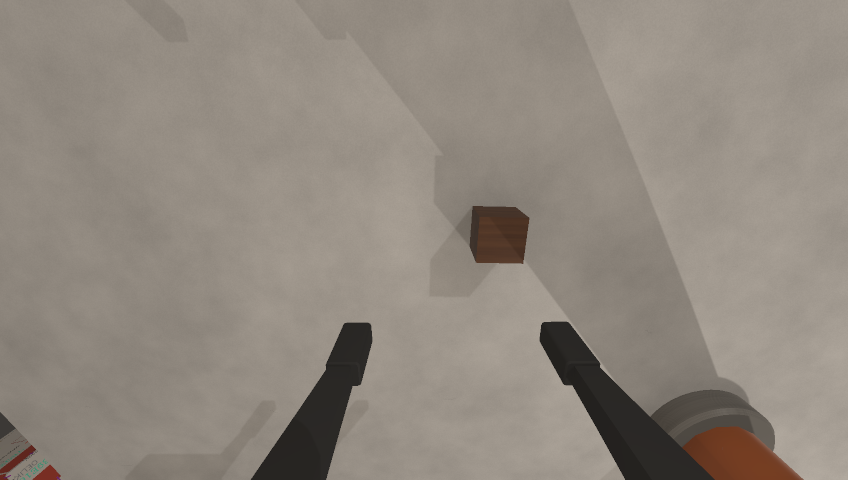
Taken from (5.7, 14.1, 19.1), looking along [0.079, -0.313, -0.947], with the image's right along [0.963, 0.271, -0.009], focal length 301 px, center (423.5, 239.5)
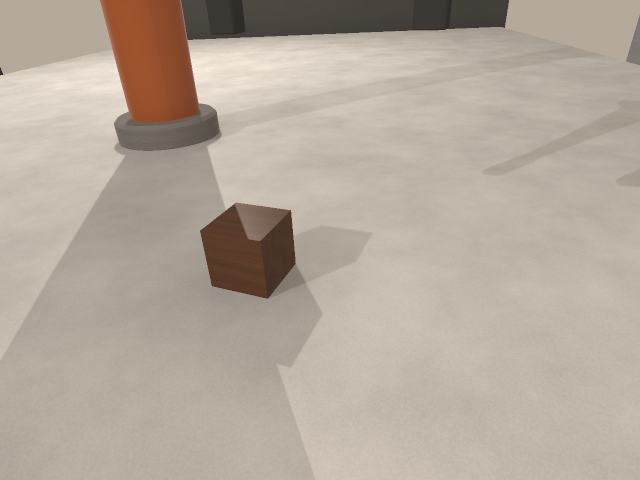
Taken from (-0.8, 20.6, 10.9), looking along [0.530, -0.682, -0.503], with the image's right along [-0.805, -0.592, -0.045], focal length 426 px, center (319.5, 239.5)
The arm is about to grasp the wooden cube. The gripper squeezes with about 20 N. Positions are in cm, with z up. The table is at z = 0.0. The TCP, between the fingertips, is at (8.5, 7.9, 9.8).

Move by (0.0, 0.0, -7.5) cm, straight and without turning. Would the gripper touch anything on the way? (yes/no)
yes

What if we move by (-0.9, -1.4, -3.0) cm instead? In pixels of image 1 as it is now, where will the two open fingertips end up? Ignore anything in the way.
(358, 312) and (487, 312)

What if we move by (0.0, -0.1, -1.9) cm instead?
(379, 307) and (523, 306)

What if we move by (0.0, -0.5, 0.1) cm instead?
(368, 346) and (535, 345)

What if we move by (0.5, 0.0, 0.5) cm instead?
(384, 344) and (558, 343)
